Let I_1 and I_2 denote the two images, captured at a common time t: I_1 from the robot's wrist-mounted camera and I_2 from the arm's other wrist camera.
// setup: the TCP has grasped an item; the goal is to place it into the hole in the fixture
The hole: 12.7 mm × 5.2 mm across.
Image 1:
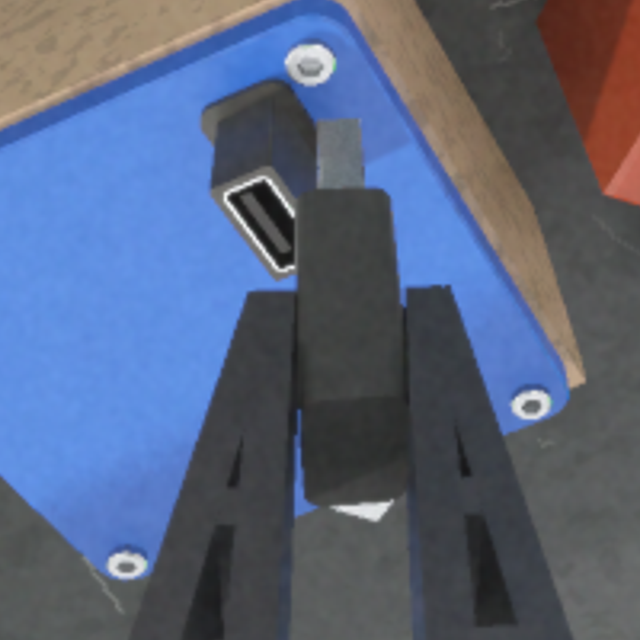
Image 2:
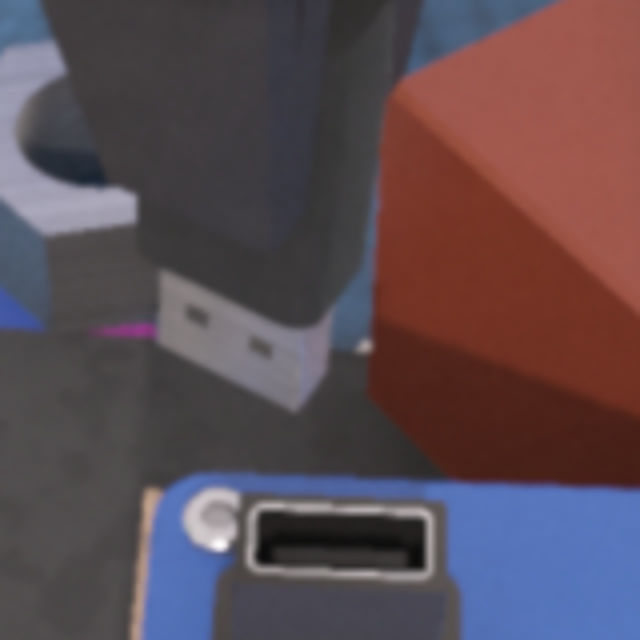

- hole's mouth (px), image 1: (273, 225)
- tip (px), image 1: (338, 162)
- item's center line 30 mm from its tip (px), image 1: (351, 381)
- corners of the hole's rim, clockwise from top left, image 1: (223, 195), (265, 177), (320, 253), (280, 270)
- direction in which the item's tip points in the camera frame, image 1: [-0.15, -0.58, 0.80]
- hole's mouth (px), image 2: (341, 541)
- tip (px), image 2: (241, 358)
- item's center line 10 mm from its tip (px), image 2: (247, 273)
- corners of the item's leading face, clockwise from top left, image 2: (187, 304), (326, 372), (296, 414), (156, 344)
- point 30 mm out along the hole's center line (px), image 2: (353, 280)
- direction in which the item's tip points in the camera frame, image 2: [-0.05, 0.59, 0.81]
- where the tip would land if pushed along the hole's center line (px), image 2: (241, 399)
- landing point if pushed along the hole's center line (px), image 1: (338, 133)
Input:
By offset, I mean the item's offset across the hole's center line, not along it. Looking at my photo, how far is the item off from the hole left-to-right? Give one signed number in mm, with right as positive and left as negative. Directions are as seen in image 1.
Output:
+7 mm
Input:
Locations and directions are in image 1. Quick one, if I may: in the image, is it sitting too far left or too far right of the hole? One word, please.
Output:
right
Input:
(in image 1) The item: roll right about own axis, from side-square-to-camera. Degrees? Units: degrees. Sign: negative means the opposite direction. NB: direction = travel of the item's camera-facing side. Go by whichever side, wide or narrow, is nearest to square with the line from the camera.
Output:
+2
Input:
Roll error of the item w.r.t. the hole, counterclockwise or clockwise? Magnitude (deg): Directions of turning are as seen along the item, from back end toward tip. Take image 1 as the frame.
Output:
clockwise, 27°
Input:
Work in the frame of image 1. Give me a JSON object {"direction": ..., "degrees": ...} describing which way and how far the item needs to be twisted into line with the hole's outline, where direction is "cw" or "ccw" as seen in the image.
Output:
{"direction": "ccw", "degrees": 27}
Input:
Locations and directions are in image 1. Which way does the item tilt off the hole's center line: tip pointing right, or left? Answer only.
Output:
left
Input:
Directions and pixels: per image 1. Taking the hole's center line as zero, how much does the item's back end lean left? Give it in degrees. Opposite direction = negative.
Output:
-2
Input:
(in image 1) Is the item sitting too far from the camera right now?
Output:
No
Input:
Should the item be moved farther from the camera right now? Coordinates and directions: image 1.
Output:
Yes
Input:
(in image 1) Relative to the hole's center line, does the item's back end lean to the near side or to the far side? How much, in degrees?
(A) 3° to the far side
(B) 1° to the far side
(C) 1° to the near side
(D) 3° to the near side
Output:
A
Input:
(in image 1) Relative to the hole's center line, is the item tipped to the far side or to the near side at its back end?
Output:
far side
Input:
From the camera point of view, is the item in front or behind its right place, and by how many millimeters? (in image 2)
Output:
Behind, 13 mm
